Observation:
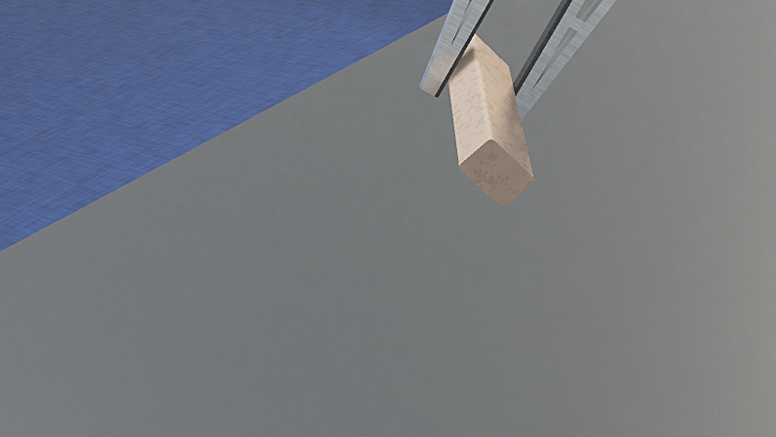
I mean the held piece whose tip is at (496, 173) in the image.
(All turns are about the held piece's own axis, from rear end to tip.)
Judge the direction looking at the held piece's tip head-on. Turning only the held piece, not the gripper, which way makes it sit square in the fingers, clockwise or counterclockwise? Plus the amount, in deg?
16 degrees counterclockwise
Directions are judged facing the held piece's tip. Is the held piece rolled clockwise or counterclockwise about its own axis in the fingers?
Clockwise
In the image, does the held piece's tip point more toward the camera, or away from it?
Toward
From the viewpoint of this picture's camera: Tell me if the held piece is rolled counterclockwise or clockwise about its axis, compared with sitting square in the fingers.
Clockwise
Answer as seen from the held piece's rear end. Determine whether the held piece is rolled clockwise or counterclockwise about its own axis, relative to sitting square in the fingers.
Counterclockwise
